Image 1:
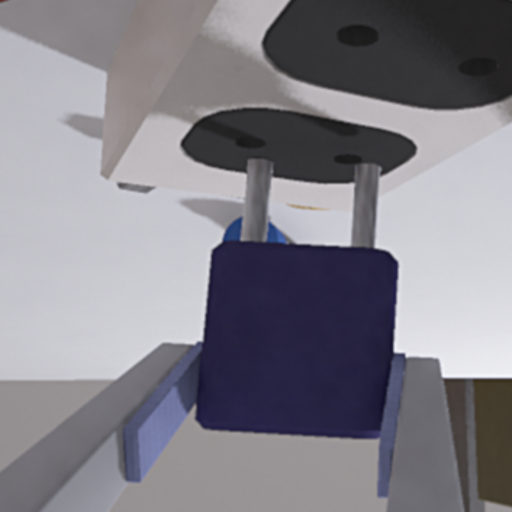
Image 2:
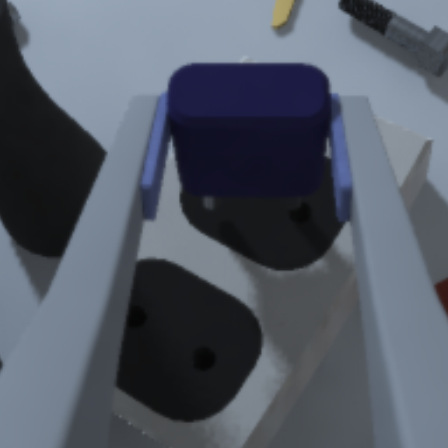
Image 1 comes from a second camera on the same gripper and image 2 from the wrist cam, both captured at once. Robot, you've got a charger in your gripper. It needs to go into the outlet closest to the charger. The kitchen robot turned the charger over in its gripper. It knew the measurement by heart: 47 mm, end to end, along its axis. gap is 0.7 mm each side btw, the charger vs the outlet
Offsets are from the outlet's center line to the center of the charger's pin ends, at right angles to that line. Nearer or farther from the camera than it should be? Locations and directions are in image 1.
nearer

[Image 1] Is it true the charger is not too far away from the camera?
Yes

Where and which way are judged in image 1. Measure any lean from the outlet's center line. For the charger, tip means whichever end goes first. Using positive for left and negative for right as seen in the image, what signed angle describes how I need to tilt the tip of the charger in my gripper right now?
4°

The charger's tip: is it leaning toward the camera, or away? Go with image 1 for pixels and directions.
toward

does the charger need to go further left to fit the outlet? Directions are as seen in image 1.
yes
